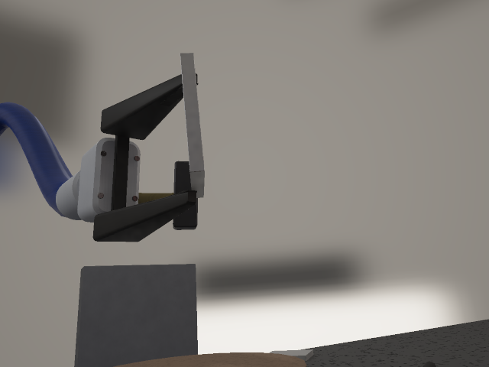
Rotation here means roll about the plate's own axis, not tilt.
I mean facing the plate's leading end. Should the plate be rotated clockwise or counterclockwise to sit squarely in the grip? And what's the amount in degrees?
5° clockwise

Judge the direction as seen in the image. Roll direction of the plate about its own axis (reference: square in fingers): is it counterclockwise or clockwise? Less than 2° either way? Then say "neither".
counterclockwise

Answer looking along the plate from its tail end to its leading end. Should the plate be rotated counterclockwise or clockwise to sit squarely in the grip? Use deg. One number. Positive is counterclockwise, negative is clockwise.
5

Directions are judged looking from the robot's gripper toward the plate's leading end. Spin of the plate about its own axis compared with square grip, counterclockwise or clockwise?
clockwise
